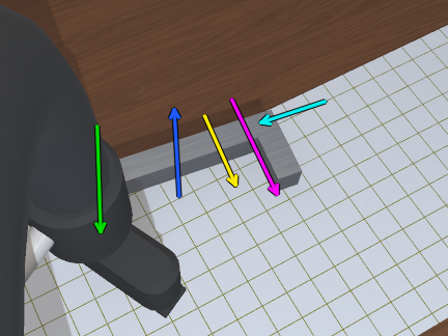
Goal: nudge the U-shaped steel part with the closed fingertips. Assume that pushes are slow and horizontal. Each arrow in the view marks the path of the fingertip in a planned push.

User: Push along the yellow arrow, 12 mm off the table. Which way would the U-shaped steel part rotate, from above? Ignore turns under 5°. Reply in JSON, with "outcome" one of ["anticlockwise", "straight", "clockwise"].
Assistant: {"outcome": "clockwise"}
